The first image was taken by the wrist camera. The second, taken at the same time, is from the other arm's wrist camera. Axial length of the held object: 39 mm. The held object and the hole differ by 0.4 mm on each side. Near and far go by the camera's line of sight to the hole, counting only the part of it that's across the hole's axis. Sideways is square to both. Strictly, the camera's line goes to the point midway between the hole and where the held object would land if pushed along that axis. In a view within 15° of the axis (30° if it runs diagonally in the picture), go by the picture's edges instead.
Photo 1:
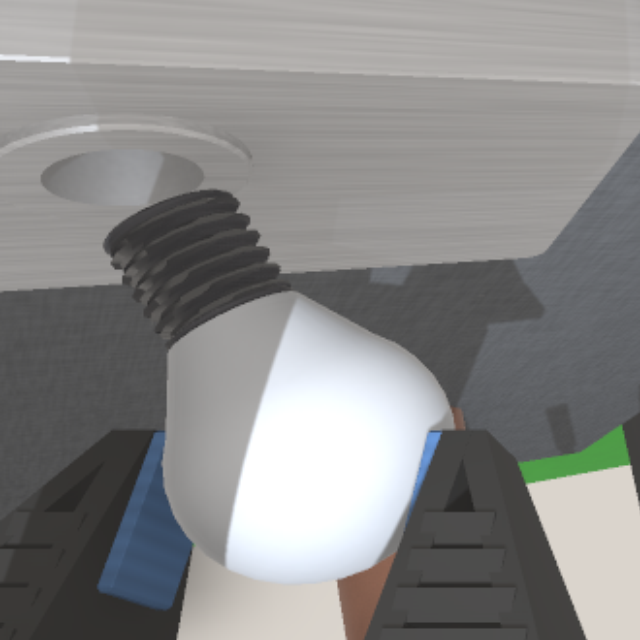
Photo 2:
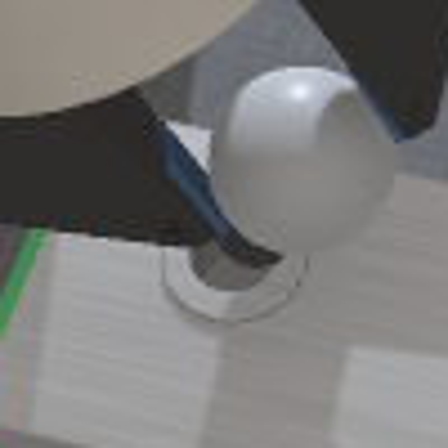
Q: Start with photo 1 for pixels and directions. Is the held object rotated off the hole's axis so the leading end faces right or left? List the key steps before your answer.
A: Leading end at [168, 219]
30 mm back along its center line: [336, 481]
If it were straight, that would be at [202, 526]
The difference has a component of 140.2 px right
At about 12.76 px/mm, that's 140.2 / 12.76 = 11.0 mm
Its back end leans asin(11.0 / 30) = 22° that way, so its leading end points left
Answer: Left

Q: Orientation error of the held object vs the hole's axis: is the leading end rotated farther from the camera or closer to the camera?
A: Closer
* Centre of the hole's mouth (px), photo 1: [125, 178]
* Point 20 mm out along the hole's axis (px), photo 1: [144, 374]
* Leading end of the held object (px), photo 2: [253, 229]
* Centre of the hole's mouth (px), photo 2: [233, 252]
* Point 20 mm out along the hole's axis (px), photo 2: [216, 183]
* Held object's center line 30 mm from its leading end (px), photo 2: [309, 151]
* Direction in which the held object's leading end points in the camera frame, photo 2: [-0.37, 0.40, 0.84]
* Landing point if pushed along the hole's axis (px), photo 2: [257, 246]
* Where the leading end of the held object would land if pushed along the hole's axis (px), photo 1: [163, 171]
